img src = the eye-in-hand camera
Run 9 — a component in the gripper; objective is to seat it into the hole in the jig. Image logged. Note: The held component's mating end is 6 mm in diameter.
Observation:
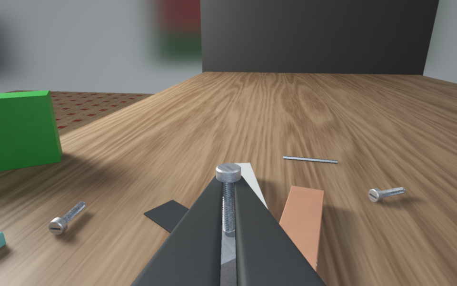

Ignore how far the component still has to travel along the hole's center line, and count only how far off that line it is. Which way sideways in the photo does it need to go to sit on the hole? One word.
right
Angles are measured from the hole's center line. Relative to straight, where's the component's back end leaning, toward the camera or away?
It's leaning away from the camera.
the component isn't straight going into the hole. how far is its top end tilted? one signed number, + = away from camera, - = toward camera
+2°
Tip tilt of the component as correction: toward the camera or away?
As correction, the tip should be tilted 2° away from the camera.
